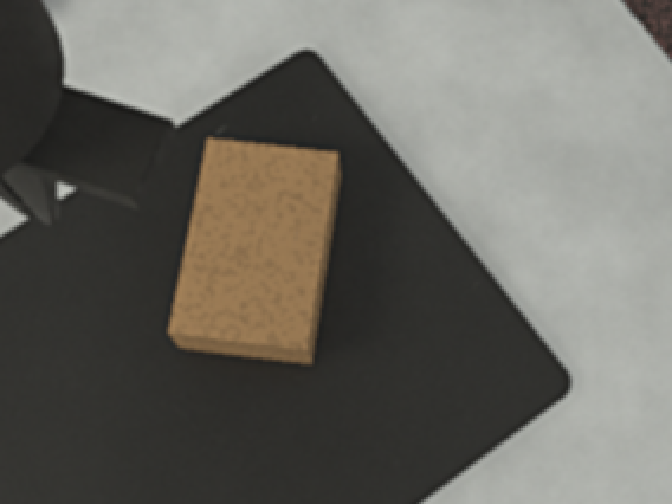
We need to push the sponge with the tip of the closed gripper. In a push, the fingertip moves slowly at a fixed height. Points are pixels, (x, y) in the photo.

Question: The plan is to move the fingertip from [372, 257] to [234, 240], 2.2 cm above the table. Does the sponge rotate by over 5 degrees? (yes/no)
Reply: no

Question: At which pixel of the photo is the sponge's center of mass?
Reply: [259, 250]

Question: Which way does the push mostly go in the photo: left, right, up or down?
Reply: left
